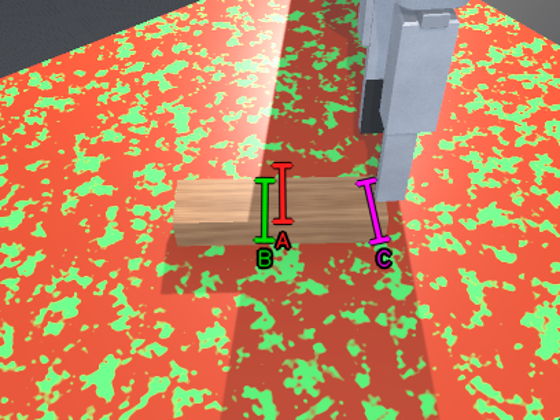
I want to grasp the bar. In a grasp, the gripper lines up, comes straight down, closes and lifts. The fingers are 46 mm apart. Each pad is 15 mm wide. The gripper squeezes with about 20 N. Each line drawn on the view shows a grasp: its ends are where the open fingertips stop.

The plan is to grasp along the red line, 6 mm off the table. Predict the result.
A finger hits the bar on the way in.
